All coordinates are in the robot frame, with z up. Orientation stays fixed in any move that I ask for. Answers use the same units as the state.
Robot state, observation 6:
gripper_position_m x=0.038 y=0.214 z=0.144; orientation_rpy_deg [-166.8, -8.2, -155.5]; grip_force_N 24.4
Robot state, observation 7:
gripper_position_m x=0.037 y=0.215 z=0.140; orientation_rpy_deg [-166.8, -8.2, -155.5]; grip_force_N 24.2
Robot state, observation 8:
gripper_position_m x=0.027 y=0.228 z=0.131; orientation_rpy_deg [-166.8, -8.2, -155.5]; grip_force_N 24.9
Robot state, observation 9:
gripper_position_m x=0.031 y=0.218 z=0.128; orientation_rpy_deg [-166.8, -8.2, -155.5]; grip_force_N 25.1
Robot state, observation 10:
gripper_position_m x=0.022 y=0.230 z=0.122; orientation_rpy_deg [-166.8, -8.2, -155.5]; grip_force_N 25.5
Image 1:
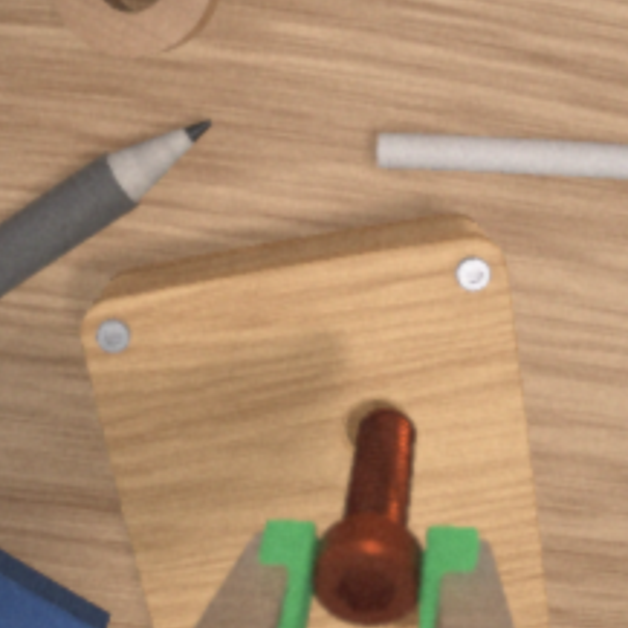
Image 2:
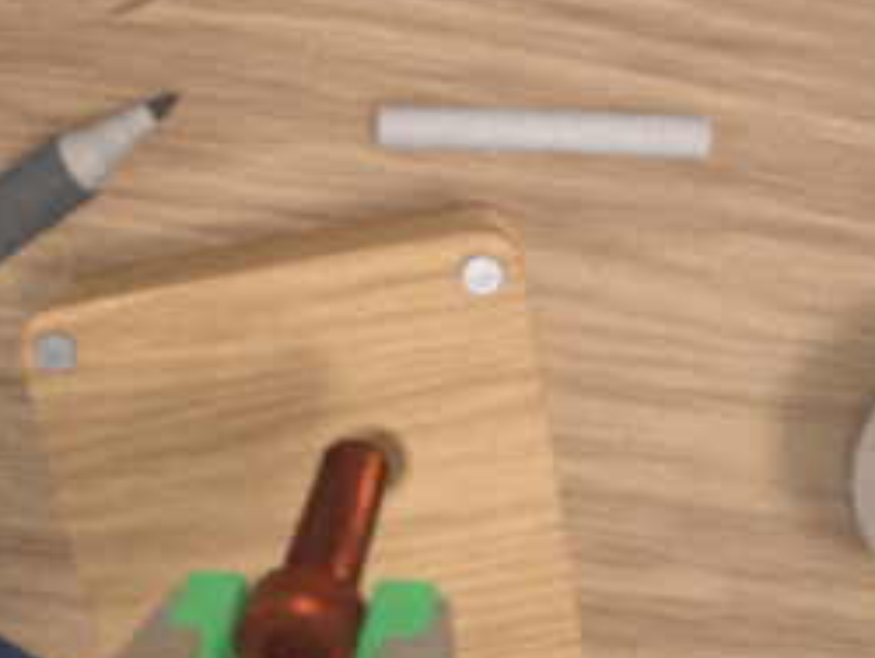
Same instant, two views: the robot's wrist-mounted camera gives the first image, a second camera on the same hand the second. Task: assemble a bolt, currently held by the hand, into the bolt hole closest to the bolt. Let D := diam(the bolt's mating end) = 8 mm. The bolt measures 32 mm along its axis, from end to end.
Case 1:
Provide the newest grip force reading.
25.5 N
